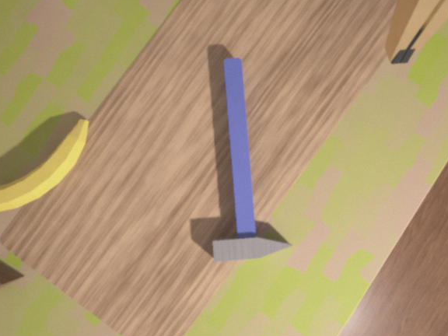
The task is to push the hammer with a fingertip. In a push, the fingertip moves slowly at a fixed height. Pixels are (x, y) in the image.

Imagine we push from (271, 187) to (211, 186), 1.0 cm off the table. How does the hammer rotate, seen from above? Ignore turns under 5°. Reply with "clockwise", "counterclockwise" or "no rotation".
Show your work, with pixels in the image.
In the image, it goes mostly left.
The center of mass is at (243, 234).
The push's line passes above the center of mass.
Pushing left, above the center of mass, turns it counterclockwise.
Answer: counterclockwise
